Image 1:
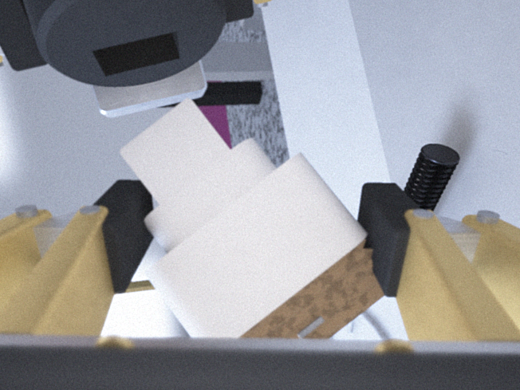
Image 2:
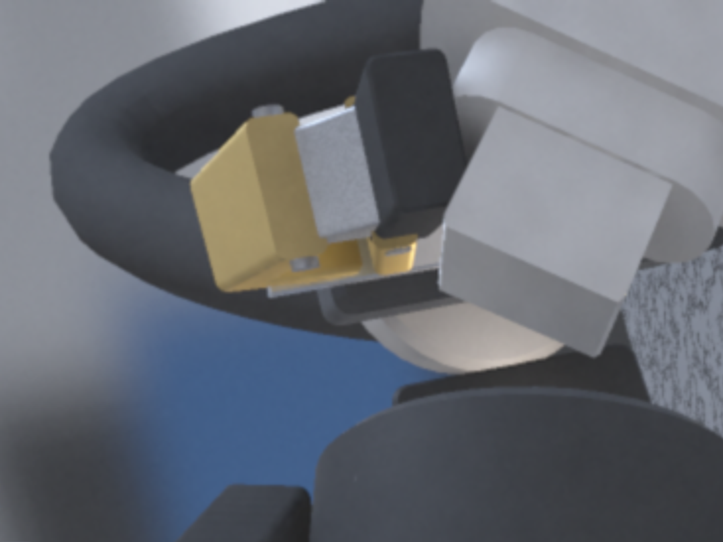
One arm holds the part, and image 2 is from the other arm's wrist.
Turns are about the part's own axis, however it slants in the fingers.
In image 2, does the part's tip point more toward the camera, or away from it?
toward
